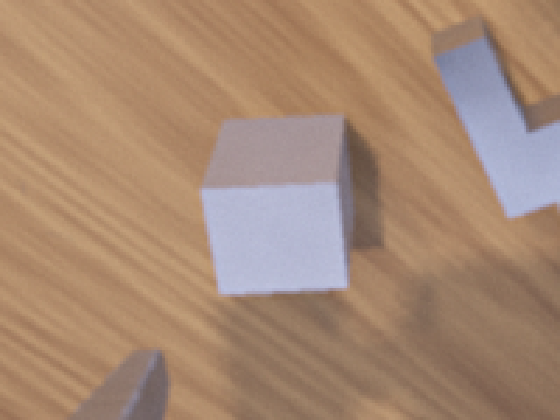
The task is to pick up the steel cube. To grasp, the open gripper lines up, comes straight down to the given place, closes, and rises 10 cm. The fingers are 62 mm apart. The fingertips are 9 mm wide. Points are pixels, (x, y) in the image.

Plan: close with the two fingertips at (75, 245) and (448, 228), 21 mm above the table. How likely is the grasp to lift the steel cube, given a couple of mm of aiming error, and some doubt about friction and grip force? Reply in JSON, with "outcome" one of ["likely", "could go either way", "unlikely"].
{"outcome": "could go either way"}
